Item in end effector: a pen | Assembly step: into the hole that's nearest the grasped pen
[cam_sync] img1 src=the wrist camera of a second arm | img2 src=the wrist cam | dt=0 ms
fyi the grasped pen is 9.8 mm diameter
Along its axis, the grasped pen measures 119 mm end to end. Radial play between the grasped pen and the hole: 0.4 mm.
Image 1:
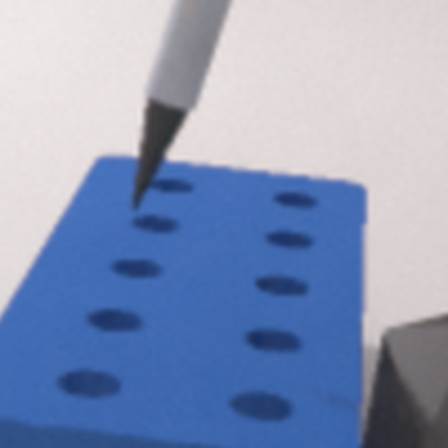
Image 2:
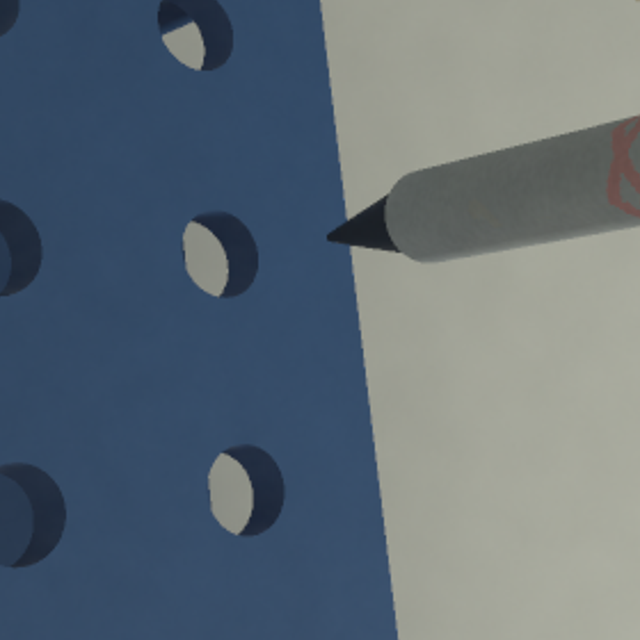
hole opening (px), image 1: [115, 320]
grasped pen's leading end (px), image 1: [133, 209]
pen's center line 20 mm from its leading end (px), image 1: [169, 101]
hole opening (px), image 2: [221, 253]
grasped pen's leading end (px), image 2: [330, 237]
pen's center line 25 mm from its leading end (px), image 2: [452, 211]
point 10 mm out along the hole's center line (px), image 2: [277, 235]
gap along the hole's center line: 20.1 mm
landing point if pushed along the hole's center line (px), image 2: [214, 275]
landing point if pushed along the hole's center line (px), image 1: [125, 316]
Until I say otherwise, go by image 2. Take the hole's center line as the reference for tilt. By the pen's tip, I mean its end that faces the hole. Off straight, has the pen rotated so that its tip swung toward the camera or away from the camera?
Away from the camera
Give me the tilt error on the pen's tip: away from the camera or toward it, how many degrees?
Away from the camera, 14°
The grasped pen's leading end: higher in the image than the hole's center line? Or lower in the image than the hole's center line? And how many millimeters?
2.1 mm lower
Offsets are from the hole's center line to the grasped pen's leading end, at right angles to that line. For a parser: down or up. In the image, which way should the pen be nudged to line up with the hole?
up
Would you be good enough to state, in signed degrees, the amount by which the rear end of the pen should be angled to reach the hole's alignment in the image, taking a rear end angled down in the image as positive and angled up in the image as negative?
-3°
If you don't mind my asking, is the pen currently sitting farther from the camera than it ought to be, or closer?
closer
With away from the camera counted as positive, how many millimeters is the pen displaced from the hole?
-2.0 mm
